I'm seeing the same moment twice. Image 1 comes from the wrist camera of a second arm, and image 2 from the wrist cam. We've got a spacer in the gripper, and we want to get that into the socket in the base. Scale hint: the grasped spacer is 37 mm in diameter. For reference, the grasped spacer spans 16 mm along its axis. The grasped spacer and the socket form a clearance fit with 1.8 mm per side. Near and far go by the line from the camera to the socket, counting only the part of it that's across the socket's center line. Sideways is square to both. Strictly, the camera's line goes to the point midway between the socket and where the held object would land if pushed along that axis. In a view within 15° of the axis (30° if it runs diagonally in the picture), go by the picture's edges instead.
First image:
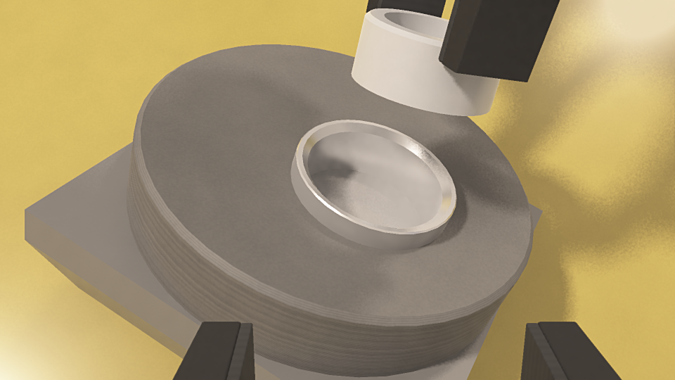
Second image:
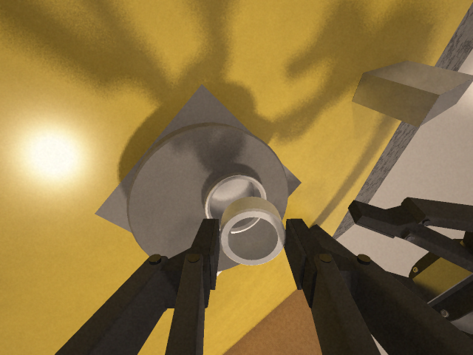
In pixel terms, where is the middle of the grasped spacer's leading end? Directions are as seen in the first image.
(420, 89)

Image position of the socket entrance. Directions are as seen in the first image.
(378, 171)

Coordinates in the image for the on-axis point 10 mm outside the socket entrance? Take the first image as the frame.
(390, 144)

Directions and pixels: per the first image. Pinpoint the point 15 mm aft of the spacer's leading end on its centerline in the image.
(436, 32)

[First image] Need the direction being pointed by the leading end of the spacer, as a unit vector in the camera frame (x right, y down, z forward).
[-0.21, 0.89, 0.40]

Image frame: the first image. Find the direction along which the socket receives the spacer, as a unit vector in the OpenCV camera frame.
[-0.28, 0.72, 0.63]

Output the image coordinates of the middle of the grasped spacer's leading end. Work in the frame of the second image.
(250, 223)

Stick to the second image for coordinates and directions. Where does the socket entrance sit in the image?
(237, 205)

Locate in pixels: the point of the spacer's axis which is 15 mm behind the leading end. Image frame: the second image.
(252, 238)

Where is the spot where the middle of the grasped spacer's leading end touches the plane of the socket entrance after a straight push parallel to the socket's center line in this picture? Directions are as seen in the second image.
(237, 203)

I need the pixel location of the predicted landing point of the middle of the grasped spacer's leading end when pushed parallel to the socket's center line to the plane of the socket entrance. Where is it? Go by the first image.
(384, 172)

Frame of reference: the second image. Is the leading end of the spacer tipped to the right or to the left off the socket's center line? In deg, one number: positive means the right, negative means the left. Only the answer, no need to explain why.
+13.9

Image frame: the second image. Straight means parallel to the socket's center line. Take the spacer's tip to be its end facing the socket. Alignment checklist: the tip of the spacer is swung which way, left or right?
right

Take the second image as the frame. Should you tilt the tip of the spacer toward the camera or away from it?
toward

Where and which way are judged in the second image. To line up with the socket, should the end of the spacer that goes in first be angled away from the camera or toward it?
toward

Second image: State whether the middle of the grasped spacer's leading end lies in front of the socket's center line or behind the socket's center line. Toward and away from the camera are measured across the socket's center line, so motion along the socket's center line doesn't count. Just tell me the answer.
in front

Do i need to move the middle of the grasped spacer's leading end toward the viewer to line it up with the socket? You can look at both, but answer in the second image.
no

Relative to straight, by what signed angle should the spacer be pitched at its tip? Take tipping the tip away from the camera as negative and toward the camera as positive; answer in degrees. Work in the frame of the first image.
-14.5°

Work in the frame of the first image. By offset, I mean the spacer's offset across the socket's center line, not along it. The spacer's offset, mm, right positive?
1.7 mm
